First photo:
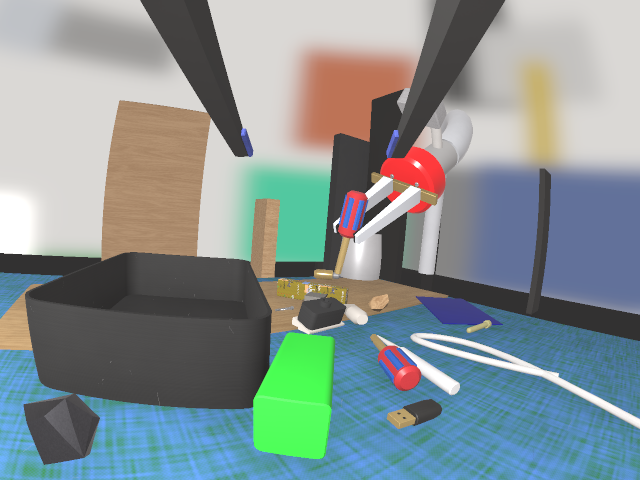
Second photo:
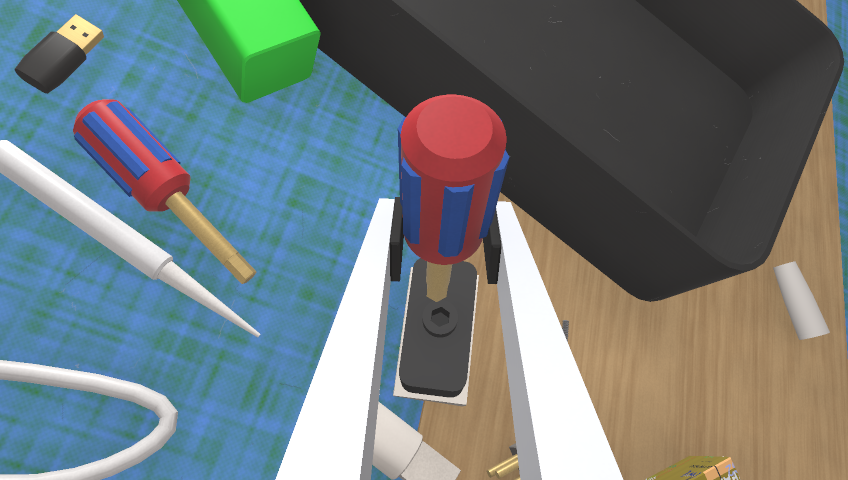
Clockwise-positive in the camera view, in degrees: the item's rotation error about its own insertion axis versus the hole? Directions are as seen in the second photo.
-6°

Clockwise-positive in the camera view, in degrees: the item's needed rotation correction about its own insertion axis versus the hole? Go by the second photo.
6°

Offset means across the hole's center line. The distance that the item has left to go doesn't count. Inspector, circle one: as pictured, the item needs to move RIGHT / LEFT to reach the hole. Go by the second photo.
Right

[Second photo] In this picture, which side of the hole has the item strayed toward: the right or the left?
It has strayed toward the left.

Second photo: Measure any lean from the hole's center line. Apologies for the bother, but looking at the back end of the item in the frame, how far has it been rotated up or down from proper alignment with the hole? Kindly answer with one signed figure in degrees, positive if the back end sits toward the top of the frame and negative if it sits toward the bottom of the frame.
+5°

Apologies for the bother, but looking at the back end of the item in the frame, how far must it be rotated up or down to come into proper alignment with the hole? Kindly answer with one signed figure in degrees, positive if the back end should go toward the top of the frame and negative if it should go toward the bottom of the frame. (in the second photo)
-5°
